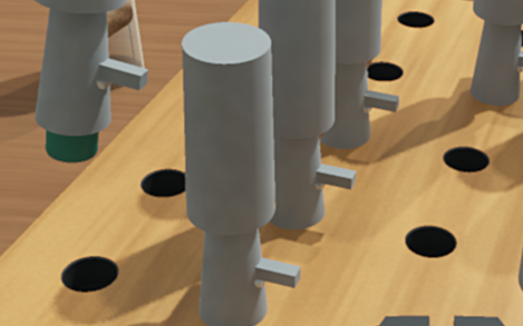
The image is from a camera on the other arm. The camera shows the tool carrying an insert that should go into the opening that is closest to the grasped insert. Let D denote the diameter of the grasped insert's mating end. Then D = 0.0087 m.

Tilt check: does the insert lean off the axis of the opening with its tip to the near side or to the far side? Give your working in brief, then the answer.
If it were straight, the insert would be seen about 57° from end-on
It's seen about 60° from end-on
Its rear end leans 60 - 57 = 3° to the far side, so its tip points to the near side
So: Near side
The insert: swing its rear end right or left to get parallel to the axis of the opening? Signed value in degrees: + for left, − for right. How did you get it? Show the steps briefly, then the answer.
Tip at x=71, y=150
20 mm back along its center line: x=76, y=46
If it were straight, that would be at x=60, y=49
The difference has a component of 16.6 px right
At about 6.34 px/mm, that's 16.6 / 6.34 = 2.6 mm
Its rear end leans asin(2.6 / 20) = 7° that way, so its tip points left
So: 7
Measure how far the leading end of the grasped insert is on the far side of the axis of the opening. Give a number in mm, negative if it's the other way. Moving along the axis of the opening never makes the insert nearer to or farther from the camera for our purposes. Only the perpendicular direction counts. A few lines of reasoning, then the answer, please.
Tip at x=71, y=150, opening at x=89, y=273
Gap along the axis ≈ 29.5 mm
Pushed straight in, it lands at x=86, y=282
Its miss has a component of 7.9 px to the near side
Scale that way ≈ 3.41 px/mm
Offset = 7.9 / 3.41 = 2.3 mm
So: -2.3
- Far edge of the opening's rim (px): x=88, y=257
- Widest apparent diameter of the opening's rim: 55 px
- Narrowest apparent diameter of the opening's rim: 33 px
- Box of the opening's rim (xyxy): [62, 256, 117, 291]
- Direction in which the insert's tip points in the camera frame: [-0.17, 0.89, 0.42]
